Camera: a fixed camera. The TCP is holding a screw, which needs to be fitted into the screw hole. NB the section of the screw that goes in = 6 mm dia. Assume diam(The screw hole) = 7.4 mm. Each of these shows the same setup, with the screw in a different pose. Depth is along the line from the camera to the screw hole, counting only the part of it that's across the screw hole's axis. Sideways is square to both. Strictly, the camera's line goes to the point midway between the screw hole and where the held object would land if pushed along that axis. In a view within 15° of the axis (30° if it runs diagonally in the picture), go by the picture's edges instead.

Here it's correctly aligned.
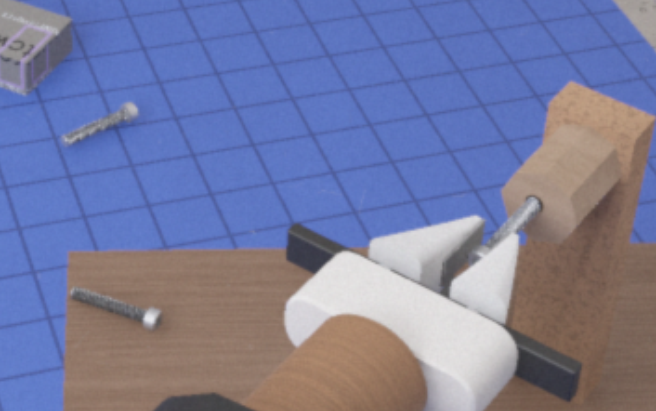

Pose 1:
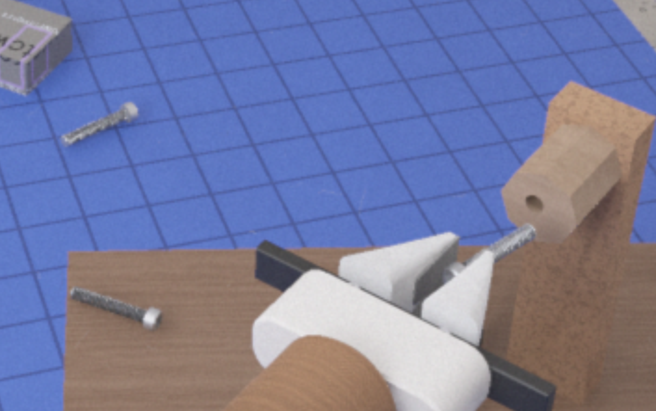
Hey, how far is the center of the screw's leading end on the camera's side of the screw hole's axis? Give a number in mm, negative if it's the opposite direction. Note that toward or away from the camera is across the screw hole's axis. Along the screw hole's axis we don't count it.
+8.1

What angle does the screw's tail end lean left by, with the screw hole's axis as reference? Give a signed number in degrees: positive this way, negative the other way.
+11.7

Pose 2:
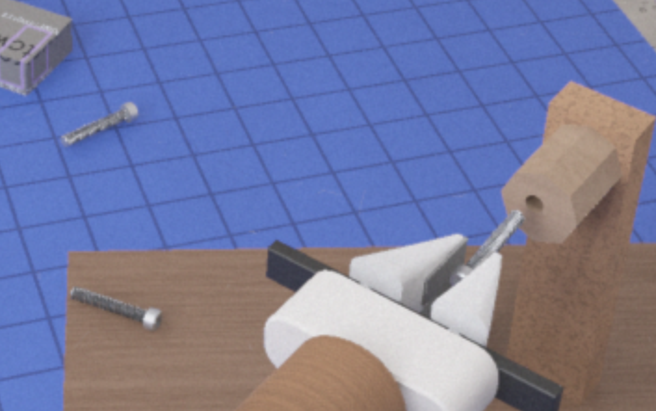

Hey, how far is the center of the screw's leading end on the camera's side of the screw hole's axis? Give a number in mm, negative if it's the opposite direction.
+0.2

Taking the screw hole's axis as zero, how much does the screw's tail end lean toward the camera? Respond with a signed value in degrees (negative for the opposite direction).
-3.8

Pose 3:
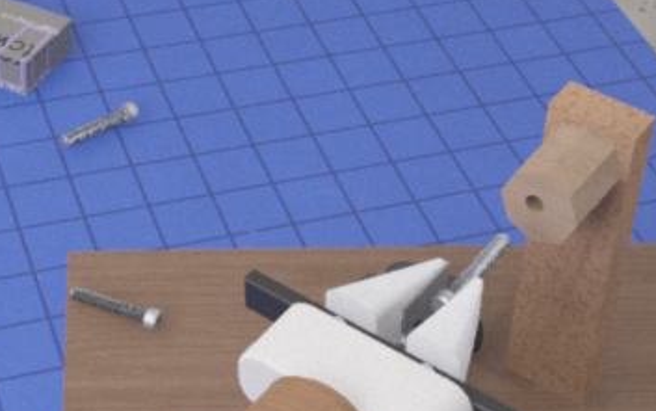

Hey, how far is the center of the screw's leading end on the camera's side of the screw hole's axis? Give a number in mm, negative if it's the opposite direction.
+1.6

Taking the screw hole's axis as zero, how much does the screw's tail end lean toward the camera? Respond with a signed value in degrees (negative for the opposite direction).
-4.6

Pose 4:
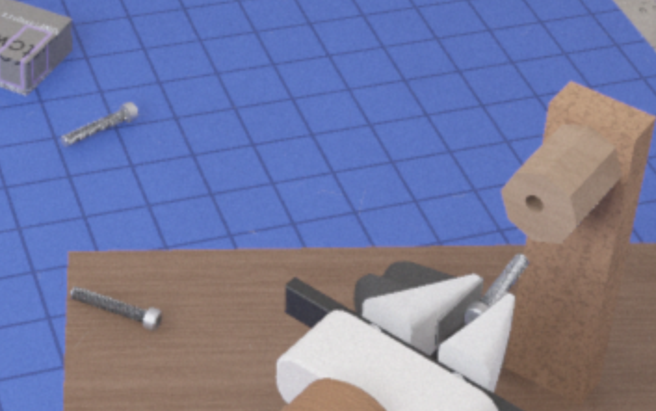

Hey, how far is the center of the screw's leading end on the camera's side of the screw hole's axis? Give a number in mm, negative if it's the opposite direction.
-18.8

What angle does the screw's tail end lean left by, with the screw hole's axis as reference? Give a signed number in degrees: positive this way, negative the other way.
-3.0

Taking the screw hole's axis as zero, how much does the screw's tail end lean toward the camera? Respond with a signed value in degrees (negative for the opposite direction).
+5.2
